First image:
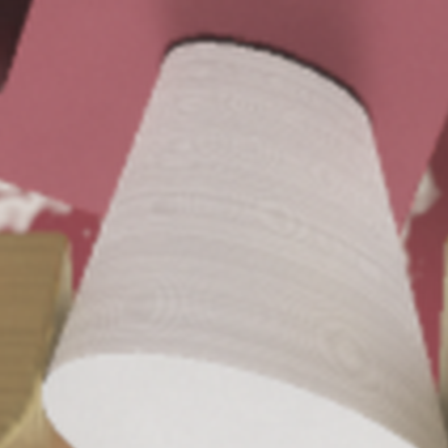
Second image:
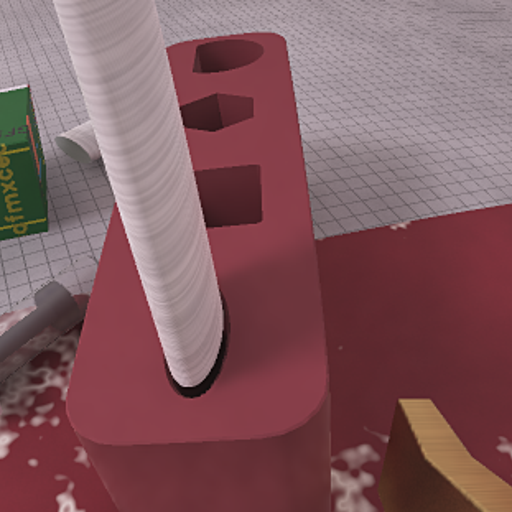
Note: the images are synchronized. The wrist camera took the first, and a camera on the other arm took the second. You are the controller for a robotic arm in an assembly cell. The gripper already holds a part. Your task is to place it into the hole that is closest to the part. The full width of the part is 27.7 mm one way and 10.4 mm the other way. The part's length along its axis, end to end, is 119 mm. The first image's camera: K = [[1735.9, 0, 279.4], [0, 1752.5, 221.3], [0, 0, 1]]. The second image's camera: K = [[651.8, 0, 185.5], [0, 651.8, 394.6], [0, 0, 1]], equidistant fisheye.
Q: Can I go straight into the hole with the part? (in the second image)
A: Yes. It's lined up and straight, so slide it straight in.
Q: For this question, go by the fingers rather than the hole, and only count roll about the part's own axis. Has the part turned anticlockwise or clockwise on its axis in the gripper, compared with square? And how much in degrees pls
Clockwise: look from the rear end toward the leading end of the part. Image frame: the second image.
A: 20° clockwise
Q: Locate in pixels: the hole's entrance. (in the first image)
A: (266, 92)
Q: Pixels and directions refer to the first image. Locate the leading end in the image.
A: (267, 96)
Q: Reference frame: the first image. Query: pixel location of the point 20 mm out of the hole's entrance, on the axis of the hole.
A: (265, 123)
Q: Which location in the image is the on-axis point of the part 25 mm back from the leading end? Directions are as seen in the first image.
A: (266, 136)
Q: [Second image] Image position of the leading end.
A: (194, 327)
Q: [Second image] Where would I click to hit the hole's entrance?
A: (196, 334)
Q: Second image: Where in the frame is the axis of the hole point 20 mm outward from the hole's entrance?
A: (175, 249)
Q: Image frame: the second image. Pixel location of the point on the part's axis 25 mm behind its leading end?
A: (165, 214)
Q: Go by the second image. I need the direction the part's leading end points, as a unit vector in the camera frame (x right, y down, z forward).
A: [0.19, 0.62, 0.76]
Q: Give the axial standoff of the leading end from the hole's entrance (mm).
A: 2.2
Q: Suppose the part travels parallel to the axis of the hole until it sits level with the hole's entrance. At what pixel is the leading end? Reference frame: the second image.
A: (196, 335)
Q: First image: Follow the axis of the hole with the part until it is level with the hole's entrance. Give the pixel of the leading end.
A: (267, 92)
